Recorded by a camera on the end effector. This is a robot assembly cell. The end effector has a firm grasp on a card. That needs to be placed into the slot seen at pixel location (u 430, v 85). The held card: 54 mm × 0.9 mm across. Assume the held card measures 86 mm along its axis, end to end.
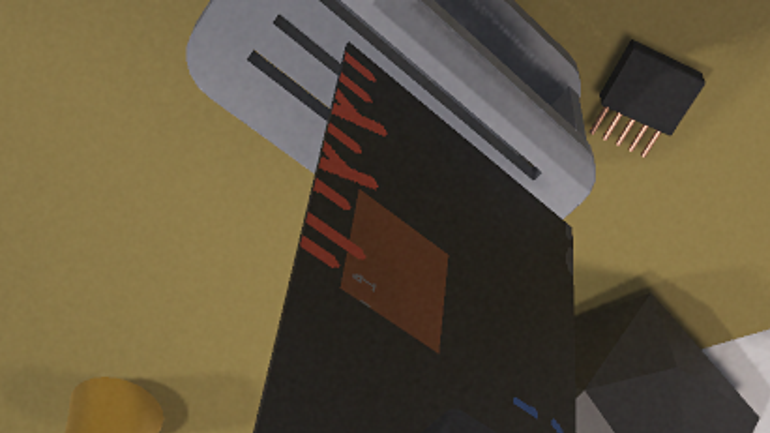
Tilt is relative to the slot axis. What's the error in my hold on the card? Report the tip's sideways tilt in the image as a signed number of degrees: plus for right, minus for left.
4°
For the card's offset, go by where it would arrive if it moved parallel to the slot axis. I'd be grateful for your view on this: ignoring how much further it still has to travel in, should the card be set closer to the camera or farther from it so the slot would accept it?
closer
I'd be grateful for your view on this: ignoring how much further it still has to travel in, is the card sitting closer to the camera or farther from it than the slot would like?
farther
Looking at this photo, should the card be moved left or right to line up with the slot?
It should be moved left.
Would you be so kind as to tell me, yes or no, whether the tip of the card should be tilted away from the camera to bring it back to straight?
Yes
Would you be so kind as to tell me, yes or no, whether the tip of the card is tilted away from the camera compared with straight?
No
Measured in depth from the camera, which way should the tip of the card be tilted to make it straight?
Away from the camera
